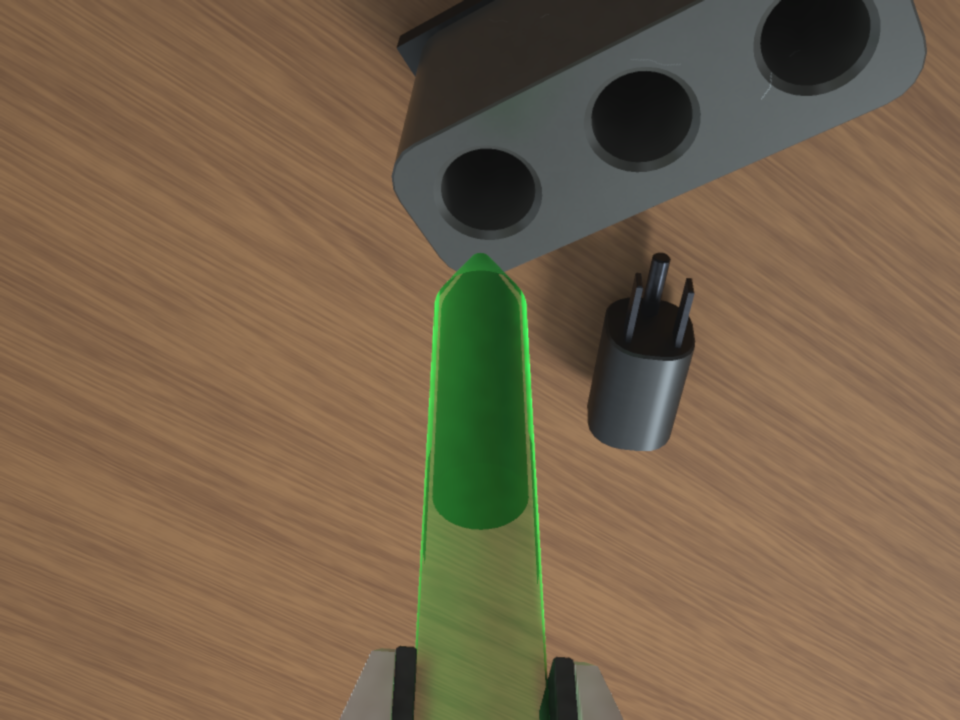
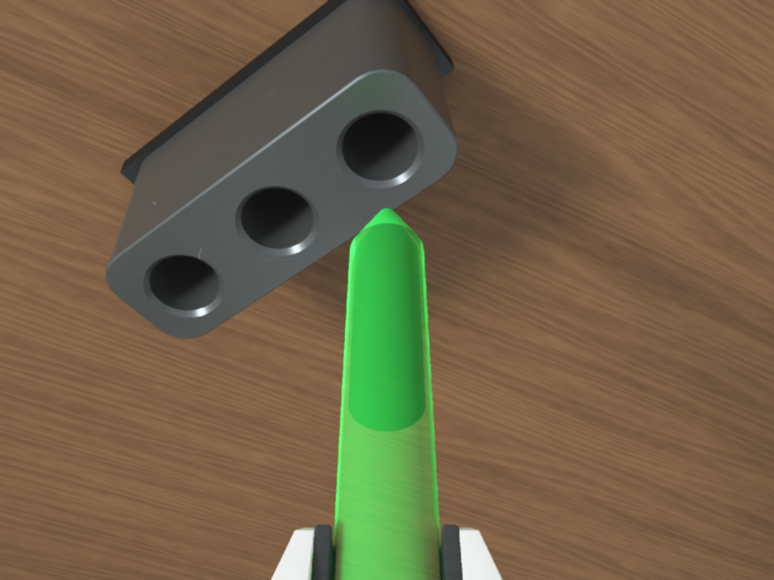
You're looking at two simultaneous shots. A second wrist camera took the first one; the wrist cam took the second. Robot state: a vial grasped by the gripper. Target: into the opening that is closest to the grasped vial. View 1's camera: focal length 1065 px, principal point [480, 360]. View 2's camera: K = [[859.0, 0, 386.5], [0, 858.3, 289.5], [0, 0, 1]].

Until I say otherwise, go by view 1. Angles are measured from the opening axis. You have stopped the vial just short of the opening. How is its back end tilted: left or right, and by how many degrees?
Right, 3°
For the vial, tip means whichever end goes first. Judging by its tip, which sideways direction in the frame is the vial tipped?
Left
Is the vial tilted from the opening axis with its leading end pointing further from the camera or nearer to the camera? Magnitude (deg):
Further, 1 degree
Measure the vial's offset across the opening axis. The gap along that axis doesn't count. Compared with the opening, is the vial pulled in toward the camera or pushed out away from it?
Pulled in
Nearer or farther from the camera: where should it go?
farther
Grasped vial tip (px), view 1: [480, 261]
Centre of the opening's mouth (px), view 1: [487, 194]
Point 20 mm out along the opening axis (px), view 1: [481, 253]
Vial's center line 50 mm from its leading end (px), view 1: [480, 470]
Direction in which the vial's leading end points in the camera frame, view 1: [0.00, -0.63, 0.77]
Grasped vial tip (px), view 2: [387, 215]
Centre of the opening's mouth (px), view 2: [380, 150]
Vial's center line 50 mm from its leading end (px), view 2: [387, 384]
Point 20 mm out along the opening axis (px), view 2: [385, 195]
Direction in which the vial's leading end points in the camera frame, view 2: [0.00, -0.63, 0.77]
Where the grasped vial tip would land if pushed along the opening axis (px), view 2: [380, 157]
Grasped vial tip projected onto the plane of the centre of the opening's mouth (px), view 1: [488, 185]
